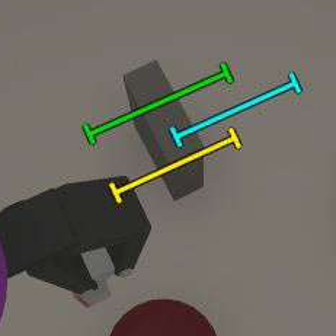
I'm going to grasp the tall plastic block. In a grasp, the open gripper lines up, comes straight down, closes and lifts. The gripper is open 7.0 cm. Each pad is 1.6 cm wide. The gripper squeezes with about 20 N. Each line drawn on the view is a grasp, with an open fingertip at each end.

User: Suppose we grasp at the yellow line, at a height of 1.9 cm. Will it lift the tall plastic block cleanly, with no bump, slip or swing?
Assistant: Yes
